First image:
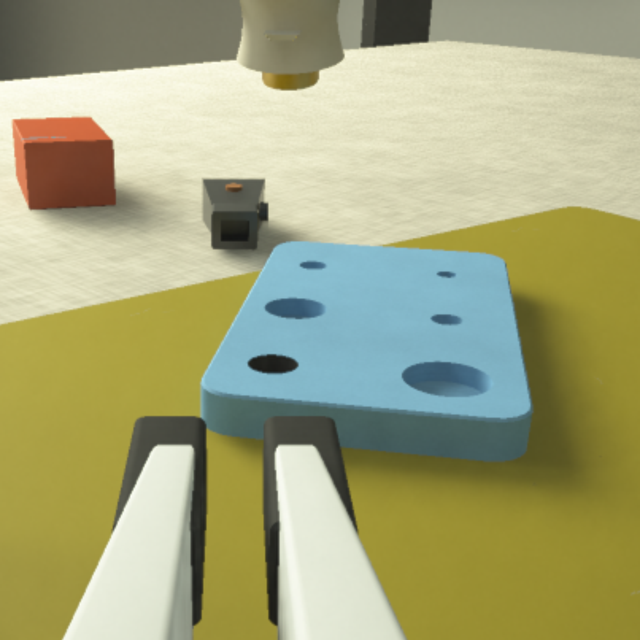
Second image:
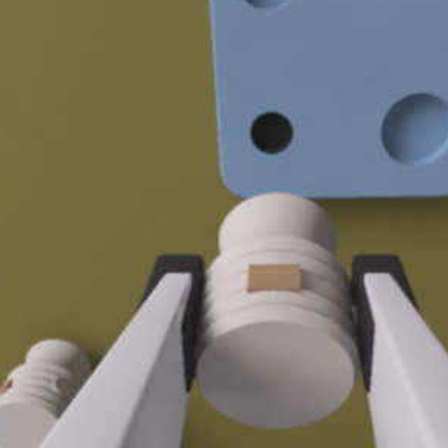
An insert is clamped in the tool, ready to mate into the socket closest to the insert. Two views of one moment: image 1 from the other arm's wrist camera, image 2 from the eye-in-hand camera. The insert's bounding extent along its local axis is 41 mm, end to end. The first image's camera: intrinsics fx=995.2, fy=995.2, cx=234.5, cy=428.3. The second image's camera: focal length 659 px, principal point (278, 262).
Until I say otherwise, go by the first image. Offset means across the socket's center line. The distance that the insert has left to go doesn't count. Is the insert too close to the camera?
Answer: Yes.
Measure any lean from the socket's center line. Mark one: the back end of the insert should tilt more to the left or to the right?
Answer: right
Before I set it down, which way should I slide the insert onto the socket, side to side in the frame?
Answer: Left
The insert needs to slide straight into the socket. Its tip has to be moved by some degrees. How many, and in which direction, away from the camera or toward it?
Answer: 11.2 degrees, toward the camera.
